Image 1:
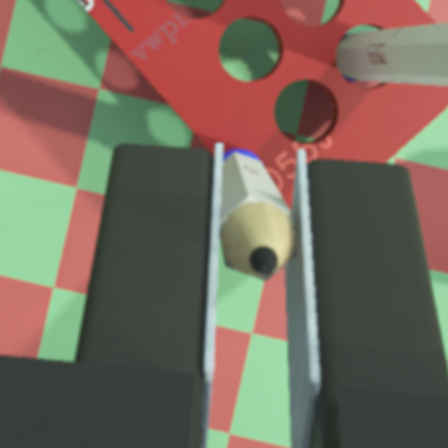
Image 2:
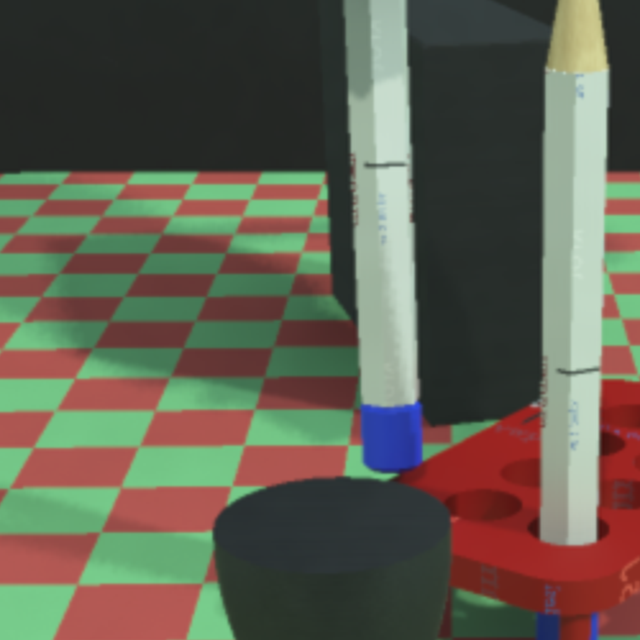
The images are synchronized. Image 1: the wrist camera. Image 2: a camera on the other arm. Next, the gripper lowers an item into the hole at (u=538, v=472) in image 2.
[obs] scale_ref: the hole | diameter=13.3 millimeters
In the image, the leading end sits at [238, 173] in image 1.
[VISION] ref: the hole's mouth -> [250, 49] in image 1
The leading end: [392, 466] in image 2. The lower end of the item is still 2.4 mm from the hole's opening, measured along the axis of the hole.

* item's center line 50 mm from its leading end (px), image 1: [245, 199]
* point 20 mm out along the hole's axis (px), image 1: [266, 47]
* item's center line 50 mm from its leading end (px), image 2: [381, 170]
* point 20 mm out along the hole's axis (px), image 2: [539, 363]
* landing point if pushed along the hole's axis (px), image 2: [393, 479]
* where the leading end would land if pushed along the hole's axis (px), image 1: [236, 172]
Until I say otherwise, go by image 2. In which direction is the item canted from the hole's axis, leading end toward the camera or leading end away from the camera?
toward
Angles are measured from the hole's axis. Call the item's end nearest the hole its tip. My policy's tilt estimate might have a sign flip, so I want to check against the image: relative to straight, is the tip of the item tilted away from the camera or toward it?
The tip is tilted toward the camera.
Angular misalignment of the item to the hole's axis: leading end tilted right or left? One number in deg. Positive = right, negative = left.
1
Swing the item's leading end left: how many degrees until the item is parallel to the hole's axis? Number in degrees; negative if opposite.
1
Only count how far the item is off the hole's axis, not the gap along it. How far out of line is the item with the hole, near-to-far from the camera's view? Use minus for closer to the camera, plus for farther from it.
-2.8 mm
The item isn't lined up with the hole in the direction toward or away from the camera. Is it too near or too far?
Too near
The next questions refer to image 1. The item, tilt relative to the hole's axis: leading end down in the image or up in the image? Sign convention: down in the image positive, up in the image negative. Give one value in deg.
1
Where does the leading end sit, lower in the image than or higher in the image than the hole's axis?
lower
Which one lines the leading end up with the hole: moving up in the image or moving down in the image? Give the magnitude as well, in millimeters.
up, 25.1 mm
